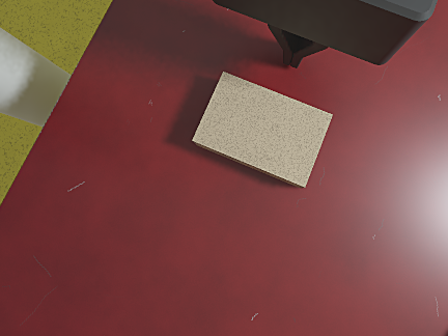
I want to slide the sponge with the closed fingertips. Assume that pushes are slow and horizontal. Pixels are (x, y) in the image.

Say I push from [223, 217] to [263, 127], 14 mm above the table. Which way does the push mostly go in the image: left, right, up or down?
up

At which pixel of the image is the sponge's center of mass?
[262, 130]

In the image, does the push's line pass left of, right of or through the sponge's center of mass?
Through it

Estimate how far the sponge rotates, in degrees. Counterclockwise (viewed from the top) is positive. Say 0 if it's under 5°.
0
